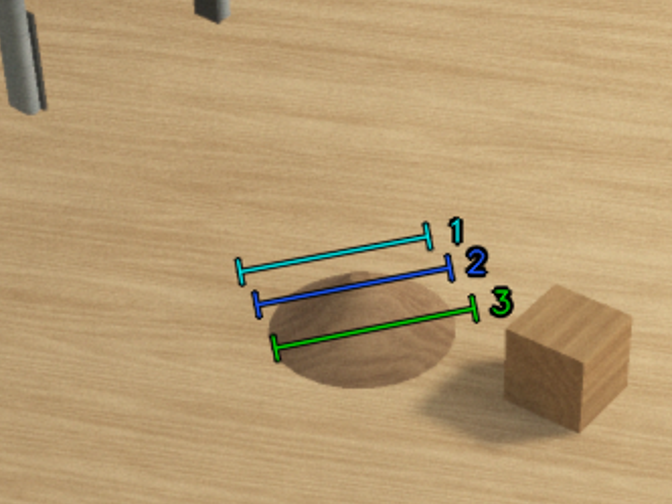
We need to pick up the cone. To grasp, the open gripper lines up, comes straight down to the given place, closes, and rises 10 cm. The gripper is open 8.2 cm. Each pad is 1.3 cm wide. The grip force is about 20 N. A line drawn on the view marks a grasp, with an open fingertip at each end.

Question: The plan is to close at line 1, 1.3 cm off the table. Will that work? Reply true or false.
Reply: false
